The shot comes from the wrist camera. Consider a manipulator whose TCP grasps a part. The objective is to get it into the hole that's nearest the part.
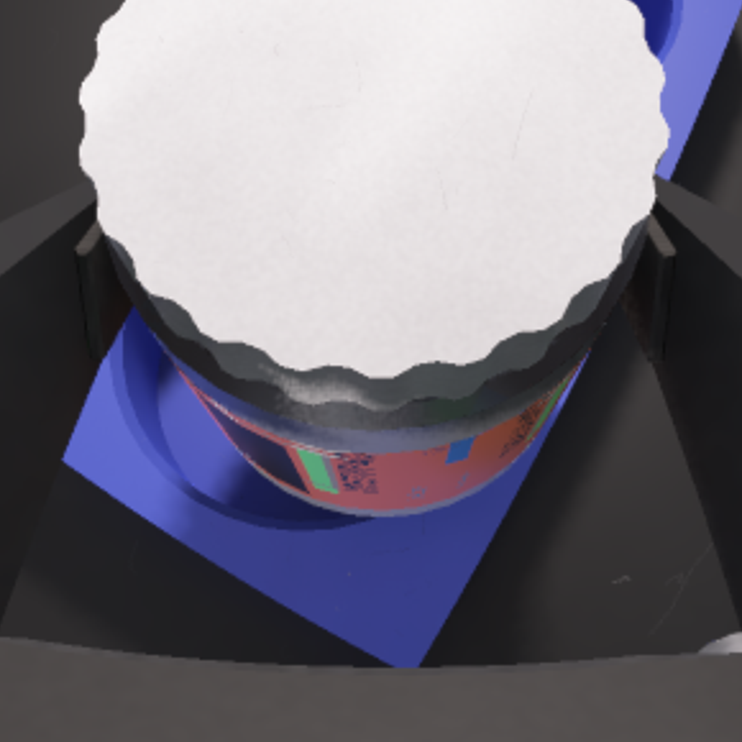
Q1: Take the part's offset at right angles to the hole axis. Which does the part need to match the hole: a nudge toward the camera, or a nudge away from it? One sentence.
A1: It needs a nudge away from the camera.
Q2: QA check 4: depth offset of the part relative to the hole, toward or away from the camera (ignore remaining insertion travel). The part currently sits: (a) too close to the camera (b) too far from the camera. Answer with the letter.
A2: a
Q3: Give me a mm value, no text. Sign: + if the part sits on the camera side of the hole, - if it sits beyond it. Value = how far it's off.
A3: 5.8
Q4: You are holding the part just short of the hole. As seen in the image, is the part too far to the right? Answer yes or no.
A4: Yes
